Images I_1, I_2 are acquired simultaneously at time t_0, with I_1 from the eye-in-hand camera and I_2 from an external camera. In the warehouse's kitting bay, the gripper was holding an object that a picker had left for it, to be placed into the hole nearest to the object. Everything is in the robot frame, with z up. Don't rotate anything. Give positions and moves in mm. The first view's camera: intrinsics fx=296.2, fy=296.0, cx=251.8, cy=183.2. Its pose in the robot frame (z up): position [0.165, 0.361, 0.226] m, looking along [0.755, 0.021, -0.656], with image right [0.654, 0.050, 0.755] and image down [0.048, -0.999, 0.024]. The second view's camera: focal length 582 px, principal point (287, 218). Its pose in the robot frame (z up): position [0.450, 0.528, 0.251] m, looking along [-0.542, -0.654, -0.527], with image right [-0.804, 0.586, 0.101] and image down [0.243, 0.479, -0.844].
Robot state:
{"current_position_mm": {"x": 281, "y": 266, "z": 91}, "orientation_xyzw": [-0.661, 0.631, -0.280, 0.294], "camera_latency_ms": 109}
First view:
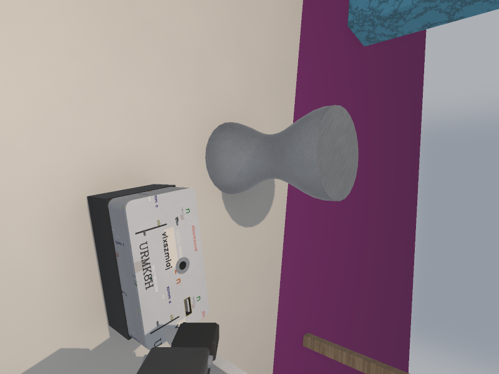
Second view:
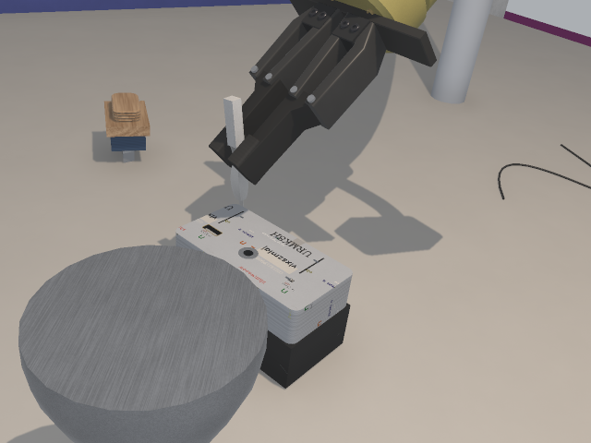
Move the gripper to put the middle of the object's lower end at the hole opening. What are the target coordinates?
{"x": 281, "y": 267, "z": 83}
